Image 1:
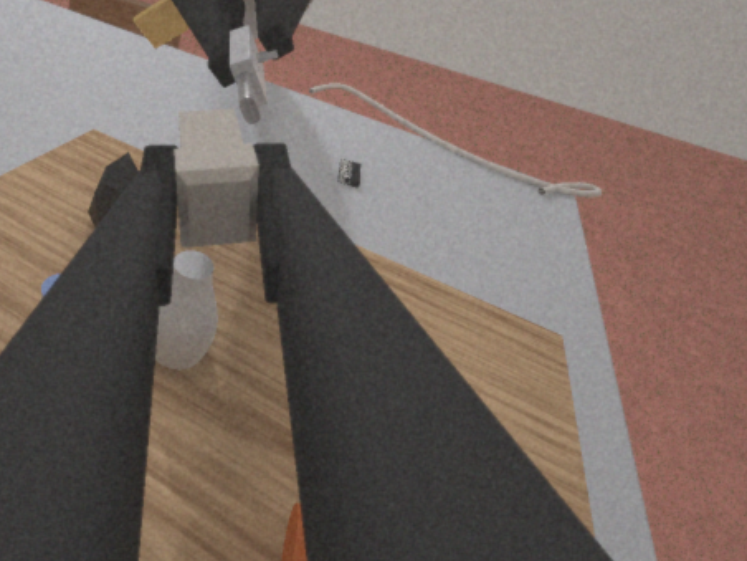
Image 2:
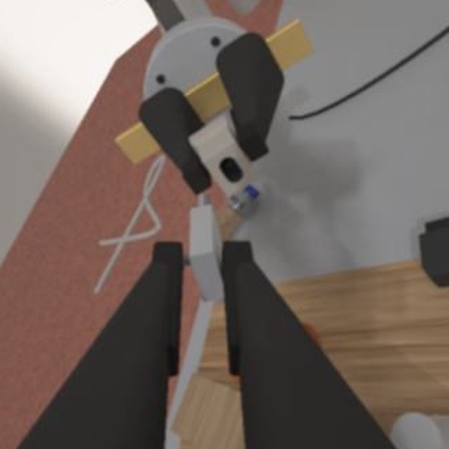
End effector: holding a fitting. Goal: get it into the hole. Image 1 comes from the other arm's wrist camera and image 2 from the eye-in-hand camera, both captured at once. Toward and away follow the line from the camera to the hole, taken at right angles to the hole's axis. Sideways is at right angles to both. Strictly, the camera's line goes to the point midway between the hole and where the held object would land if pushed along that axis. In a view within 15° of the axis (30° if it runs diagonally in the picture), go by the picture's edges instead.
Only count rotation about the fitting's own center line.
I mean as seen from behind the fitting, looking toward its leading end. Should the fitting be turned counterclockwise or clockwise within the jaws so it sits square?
Clockwise

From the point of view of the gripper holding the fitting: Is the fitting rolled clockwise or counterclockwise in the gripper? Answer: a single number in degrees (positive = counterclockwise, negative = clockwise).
13

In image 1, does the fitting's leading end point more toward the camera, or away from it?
Toward

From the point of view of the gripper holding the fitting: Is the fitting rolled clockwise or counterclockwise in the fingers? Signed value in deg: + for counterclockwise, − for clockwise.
13

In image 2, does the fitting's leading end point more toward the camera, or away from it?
Away

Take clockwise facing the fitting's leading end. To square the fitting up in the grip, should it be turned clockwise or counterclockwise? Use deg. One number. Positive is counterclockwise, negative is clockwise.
13
